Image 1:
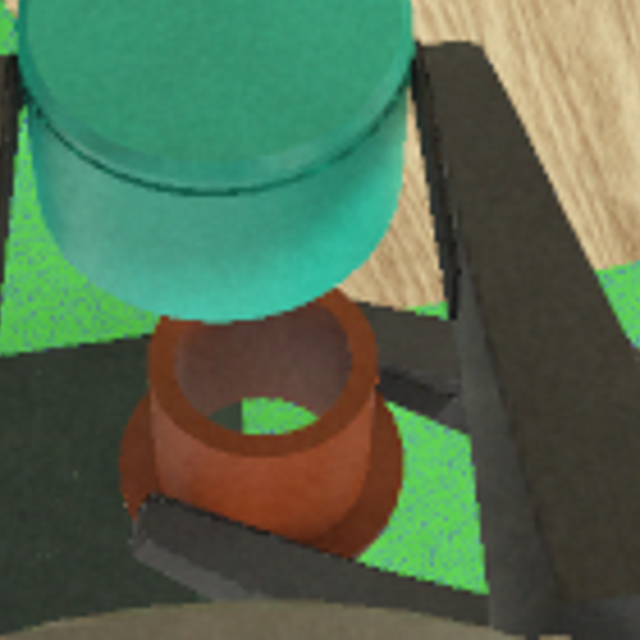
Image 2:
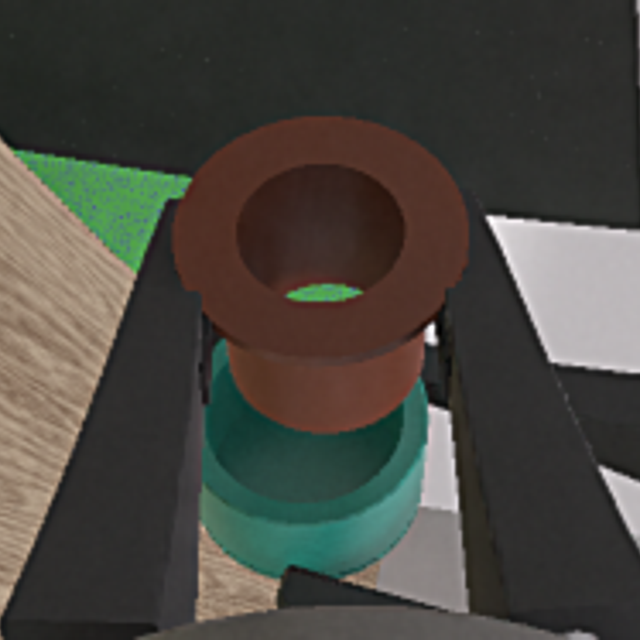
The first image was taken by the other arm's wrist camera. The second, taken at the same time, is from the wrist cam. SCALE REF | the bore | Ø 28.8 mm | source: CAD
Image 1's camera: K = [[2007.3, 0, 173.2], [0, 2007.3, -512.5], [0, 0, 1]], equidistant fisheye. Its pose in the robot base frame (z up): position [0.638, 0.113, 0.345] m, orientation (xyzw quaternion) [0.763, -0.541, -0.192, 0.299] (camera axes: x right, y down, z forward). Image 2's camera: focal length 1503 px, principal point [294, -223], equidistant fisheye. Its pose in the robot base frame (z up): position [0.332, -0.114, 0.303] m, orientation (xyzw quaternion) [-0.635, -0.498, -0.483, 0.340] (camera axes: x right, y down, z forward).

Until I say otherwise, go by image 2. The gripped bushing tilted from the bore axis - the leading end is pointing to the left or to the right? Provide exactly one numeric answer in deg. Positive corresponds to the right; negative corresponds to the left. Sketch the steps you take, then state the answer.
Leading end at [326, 347]
20 mm back along its center line: [322, 262]
If it were straight, that would be at [324, 263]
The difference has a component of 1.9 px to the left
At about 8.66 px/mm, that's 1.9 / 8.66 = 0.2 mm
Its tail end leans asin(0.2 / 20) = 1° that way, so its leading end points to the right
Answer: 1
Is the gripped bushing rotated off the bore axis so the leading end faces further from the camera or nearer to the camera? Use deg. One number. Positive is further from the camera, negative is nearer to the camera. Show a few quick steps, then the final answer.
If it were straight, the gripped bushing would be seen about 30° from end-on
It's seen about 30° from end-on
Its tail end leans 30 - 30 = 0°
Answer: 0
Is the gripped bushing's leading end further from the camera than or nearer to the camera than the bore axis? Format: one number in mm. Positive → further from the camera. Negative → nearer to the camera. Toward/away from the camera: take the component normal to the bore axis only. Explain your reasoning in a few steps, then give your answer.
Image 2: leading end at [326, 347], bore at [303, 414]
Image 1: leading end at [262, 358], bore at [218, 170]
Let g be the gap along the axis, d the offset away from image 2's camera, and s the offset to the right in image 2
s ≈ 3.4 mm
In image 2 it looks 8.4 mm out along the axis: 0.45 g + 0.89 d - 0.02 s = 8.4
In image 1 it looks 20.9 mm out along the axis: 0.59 g - 0.23 d + 0.78 s = 20.9
Solving: g = 28.9 mm, d = -5.1 mm
Answer: -5.1
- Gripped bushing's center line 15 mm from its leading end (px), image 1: [262, 422]
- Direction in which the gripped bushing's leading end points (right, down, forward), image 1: [-0.03, -0.82, -0.58]
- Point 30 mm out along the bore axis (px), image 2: [297, 309]
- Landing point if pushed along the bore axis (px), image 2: [329, 445]
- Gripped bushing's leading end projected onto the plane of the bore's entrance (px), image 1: [263, 208]
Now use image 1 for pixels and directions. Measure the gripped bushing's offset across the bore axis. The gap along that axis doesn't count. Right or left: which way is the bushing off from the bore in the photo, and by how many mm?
Right, 4.3 mm
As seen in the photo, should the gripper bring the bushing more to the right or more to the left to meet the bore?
It should bring it more to the left.
